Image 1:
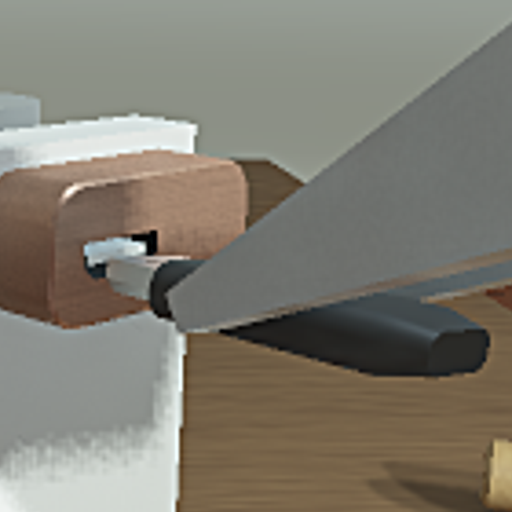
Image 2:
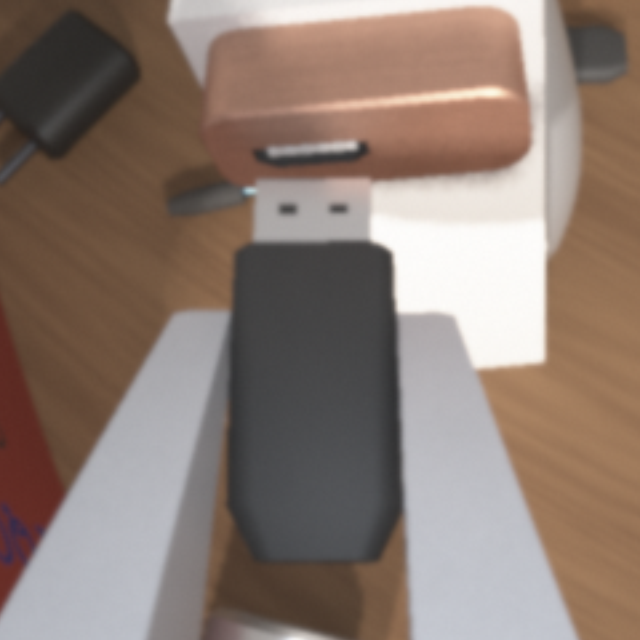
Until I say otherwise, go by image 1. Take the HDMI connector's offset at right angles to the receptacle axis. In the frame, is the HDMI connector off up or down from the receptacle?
down

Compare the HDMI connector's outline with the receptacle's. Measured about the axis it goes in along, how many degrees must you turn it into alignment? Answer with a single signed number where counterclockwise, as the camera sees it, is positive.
+7.7 degrees

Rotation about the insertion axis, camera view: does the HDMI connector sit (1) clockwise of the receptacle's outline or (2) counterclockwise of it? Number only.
1

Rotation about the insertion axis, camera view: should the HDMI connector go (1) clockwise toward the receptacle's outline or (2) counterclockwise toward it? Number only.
2
